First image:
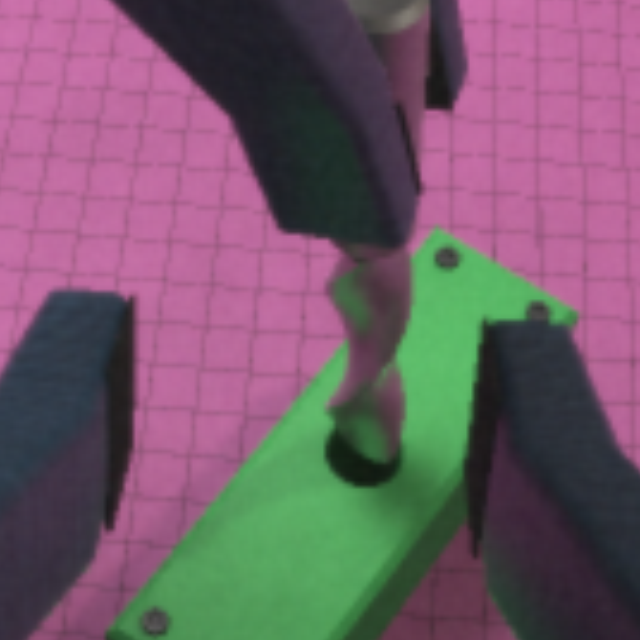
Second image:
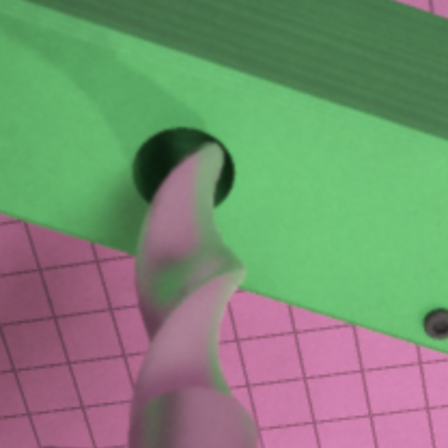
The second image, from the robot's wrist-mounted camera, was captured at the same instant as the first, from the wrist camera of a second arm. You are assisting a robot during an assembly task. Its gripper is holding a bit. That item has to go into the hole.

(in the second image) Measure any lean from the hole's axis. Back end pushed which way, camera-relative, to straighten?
Away from the camera.
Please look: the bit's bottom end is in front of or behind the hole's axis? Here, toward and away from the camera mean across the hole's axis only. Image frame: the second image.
in front
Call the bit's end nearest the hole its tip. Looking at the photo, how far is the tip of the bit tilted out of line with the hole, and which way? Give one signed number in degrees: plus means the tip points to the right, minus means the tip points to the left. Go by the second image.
-3°
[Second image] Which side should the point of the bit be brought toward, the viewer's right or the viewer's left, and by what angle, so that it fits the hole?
The viewer's right, 3°
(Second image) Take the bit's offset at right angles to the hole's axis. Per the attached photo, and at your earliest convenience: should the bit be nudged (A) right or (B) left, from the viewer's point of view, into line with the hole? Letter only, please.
B
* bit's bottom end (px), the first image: (364, 435)
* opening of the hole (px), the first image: (364, 451)
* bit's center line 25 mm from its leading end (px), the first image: (366, 344)
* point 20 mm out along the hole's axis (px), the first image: (374, 391)
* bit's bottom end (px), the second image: (189, 183)
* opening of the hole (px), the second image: (183, 172)
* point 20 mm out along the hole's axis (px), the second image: (172, 265)
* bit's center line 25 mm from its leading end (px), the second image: (191, 290)
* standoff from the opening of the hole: 3.4 mm
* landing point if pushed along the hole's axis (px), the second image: (191, 168)
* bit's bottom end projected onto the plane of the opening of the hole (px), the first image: (362, 445)
